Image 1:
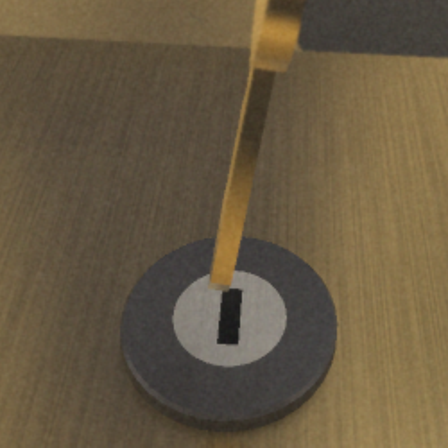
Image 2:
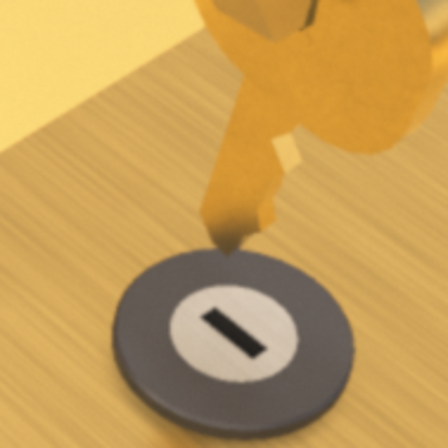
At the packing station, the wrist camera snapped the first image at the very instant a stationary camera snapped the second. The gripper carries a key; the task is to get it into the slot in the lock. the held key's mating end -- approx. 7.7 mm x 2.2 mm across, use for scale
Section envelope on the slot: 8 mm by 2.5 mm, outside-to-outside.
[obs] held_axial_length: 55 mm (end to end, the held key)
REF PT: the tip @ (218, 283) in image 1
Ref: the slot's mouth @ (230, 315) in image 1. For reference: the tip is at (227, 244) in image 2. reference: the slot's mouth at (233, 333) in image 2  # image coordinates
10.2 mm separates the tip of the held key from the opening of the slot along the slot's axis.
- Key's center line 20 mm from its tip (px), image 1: (250, 125)
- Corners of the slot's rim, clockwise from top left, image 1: (222, 288), (242, 289), (238, 345), (216, 344)
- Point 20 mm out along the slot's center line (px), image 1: (235, 189)
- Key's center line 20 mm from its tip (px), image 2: (264, 144)
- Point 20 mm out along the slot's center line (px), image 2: (263, 209)
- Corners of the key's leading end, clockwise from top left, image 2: (212, 242), (227, 231), (242, 245), (227, 257)
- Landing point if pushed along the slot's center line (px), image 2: (213, 305)
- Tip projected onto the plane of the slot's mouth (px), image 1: (216, 346)
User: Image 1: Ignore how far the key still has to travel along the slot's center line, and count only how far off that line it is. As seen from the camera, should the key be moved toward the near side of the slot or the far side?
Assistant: far
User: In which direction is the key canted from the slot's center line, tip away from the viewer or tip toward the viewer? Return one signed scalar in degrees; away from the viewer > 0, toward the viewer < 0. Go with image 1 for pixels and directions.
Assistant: -10
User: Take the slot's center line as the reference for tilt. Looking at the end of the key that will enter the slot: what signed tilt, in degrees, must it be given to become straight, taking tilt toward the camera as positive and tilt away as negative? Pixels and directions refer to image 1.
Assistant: -10°
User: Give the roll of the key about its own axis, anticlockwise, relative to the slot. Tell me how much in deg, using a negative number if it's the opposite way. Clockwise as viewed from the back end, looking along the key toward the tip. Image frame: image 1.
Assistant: 0
